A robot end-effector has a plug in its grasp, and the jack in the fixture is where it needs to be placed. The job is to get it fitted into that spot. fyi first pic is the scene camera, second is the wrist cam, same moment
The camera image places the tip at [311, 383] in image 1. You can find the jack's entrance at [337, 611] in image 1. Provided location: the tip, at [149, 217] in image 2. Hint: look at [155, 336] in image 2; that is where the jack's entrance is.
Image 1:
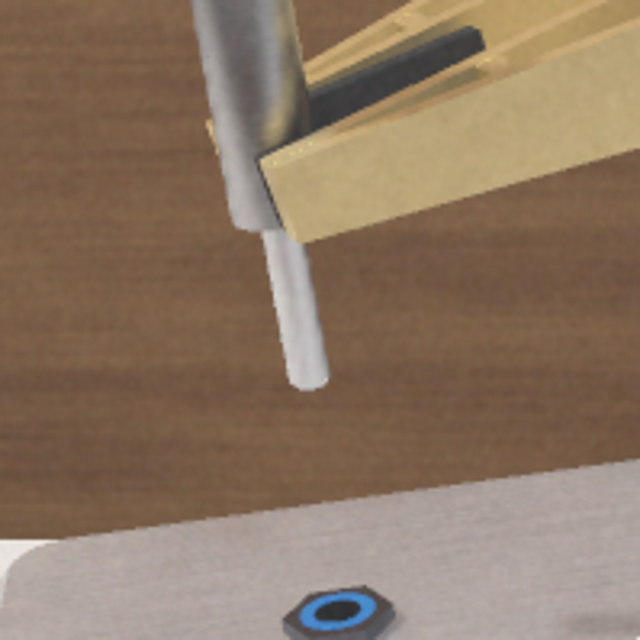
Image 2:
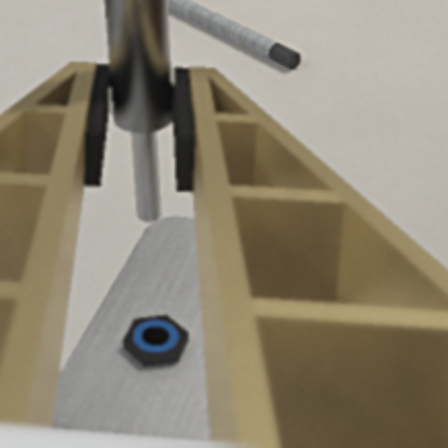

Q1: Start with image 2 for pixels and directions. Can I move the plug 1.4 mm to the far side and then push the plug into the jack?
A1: Yes. It's already straight, so go ahead.
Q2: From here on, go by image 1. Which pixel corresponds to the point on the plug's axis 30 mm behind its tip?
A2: [258, 93]
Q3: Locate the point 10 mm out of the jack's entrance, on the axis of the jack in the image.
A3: [321, 523]
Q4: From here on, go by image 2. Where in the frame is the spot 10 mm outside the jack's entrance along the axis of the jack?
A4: [152, 287]
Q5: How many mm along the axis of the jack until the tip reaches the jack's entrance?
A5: 24.9 mm
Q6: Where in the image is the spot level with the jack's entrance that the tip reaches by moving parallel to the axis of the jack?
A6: [156, 342]
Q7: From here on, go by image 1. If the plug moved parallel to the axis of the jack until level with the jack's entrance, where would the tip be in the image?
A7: [350, 606]
